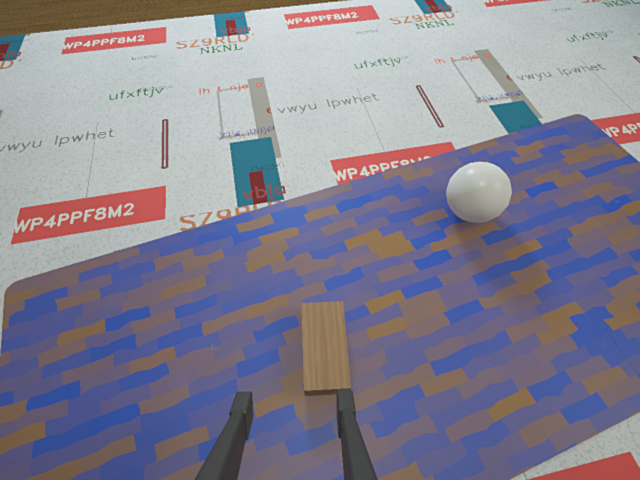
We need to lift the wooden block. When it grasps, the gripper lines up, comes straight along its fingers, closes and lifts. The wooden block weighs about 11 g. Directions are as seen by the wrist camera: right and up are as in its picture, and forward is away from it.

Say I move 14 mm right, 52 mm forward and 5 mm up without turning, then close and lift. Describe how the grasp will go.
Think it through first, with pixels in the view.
Open fingertips: (293, 357) and (357, 356)
Their height above the table: 9 mm
Way in: clear.
The fingers overlap it by 14 mm from their tips.
Width at the pads: 25 mm
Once gripped, the pads press on it head-on.
Weight: about 11 g
Center of mass: (324, 346)
The pads can hold that.
Answer: It's held firmly, and lifts cleanly.
